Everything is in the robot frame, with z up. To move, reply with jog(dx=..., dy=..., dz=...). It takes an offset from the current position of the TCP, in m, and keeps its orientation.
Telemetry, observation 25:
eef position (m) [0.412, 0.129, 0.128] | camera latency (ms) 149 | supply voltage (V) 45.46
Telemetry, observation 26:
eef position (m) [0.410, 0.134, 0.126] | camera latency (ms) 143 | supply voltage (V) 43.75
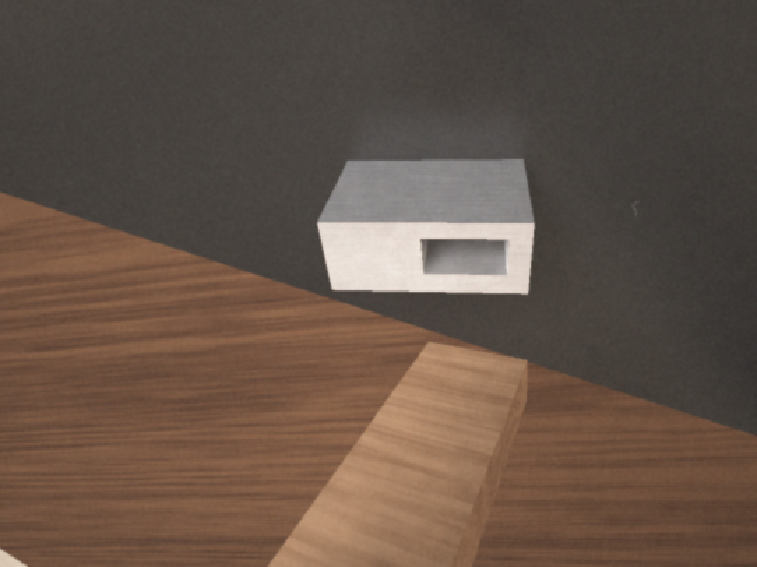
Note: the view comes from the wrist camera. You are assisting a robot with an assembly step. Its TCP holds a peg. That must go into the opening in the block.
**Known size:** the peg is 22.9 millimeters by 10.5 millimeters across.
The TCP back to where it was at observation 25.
jog(dx=0.002, dy=-0.005, dz=0.002)
